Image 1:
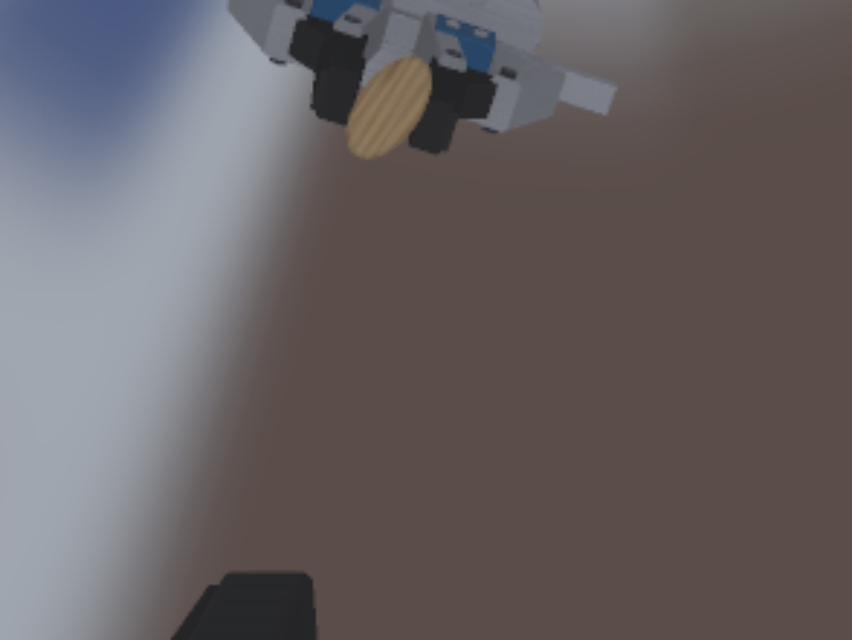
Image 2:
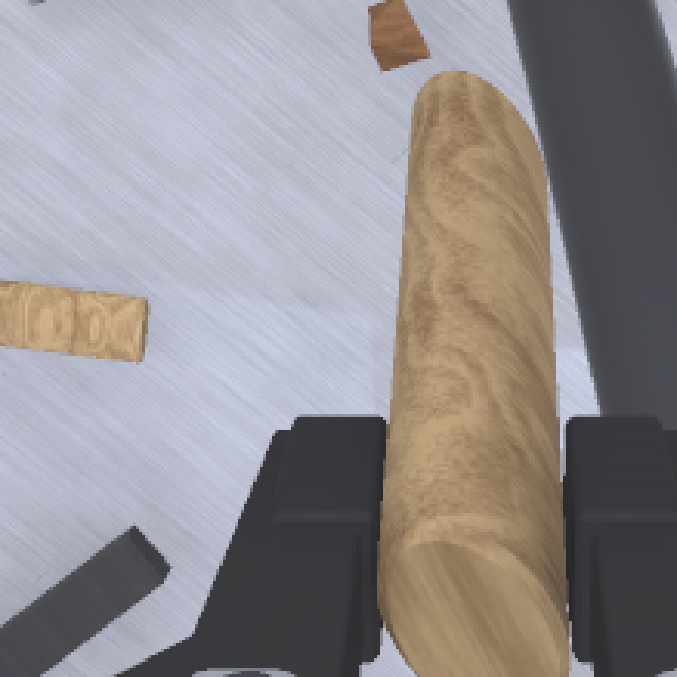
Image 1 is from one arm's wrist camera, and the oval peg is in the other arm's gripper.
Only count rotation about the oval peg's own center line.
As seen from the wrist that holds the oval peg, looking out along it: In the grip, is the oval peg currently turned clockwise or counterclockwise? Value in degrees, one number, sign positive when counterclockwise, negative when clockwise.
19
